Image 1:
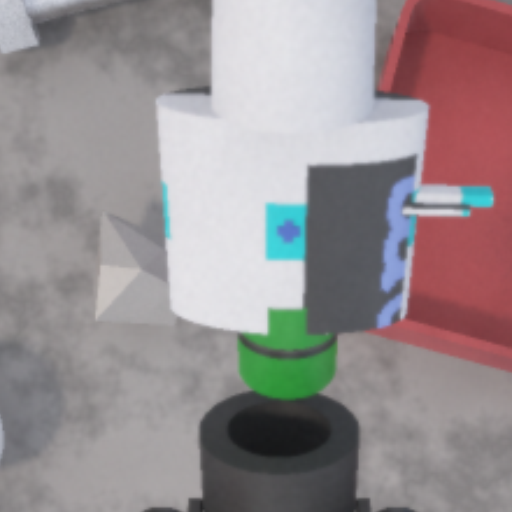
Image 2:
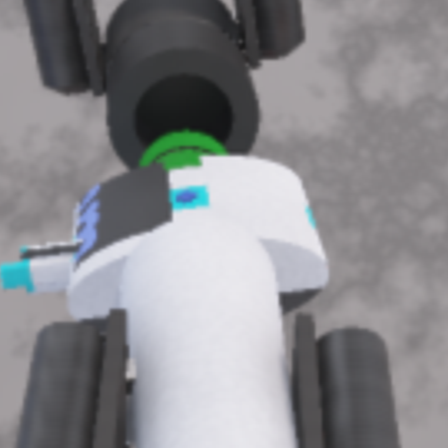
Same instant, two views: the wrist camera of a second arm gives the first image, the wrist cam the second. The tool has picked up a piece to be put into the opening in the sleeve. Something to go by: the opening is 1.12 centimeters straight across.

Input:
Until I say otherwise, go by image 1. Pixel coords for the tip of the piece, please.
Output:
[287, 371]

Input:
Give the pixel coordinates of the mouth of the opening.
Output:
[279, 428]

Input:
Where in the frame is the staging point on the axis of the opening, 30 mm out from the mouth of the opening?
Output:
[279, 144]

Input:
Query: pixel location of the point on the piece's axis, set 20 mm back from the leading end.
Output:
[290, 197]

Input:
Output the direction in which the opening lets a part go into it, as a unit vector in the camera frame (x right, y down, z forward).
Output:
[0.00, 0.82, 0.57]

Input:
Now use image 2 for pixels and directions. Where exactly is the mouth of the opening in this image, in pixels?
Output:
[183, 120]

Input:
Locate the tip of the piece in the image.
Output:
[185, 175]

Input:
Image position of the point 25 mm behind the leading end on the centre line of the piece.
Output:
[196, 270]

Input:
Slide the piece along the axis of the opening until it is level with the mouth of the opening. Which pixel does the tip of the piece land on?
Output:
[183, 158]

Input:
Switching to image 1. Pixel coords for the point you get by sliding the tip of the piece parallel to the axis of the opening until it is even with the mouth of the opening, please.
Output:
[286, 405]

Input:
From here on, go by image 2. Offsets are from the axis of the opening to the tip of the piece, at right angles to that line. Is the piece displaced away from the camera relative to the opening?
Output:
Yes

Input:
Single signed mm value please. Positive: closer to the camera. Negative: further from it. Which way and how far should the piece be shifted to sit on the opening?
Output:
4.7

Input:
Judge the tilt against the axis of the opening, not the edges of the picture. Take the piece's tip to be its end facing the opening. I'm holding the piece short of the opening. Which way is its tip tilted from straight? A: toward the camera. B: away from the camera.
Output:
B

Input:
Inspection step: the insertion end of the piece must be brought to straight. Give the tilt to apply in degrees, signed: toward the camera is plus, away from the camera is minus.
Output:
6°

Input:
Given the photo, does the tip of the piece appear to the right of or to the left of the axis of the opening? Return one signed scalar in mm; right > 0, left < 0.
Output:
-0.7

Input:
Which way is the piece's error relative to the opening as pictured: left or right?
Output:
Left

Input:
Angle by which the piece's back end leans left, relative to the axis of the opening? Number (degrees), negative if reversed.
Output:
1

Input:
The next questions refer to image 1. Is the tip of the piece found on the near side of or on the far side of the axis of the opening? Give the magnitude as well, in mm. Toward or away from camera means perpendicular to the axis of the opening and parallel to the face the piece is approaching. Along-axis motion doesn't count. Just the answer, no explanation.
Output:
far side, 4.6 mm

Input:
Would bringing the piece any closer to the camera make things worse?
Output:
No
